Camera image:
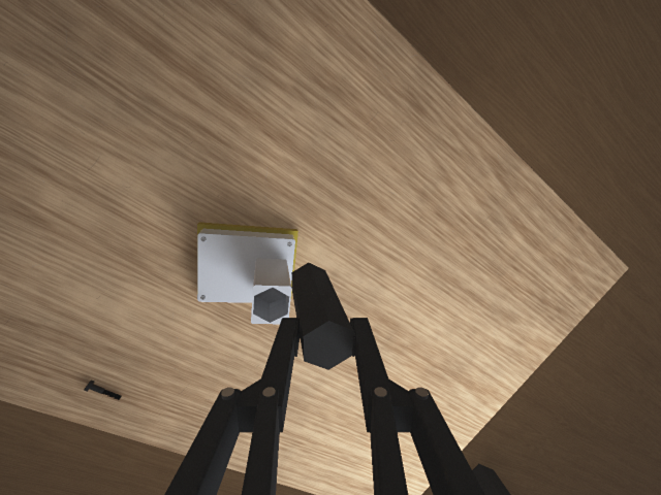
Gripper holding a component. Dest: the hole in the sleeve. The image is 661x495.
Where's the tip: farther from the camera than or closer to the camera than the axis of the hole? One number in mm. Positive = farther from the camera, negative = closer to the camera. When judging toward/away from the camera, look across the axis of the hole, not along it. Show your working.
Tip at (308, 280), hole at (271, 305)
Gap along the axis ≈ 26.9 mm
Pushed straight in, it lands at (304, 266)
Its miss has a component of 32.8 px closer to the camera
Scale that way ≈ 1.08 px/mm
Offset = 32.8 / 1.08 = 30.4 mm
=> -30.4
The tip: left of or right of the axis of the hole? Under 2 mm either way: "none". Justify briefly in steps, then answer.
Tip at (308, 280), hole at (271, 305)
Gap along the axis ≈ 26.9 mm
Pushed straight in, it lands at (304, 266)
Its miss has a component of 38.4 px right
Scale that way ≈ 1.21 px/mm
Offset = 38.4 / 1.21 = 31.7 mm
=> Right
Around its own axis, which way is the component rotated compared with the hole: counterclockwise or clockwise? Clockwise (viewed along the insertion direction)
Counterclockwise
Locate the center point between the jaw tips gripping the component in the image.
(324, 327)
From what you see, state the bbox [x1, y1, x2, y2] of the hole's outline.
[253, 288, 289, 321]
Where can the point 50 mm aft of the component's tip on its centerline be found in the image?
(319, 316)
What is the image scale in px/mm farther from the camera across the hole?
1.0
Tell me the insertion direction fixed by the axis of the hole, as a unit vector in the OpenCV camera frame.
[-0.18, -0.30, 0.94]
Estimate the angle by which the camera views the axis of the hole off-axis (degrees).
29°
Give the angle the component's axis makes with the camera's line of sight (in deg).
26°
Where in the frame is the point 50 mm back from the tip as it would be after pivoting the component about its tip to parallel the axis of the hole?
(319, 316)
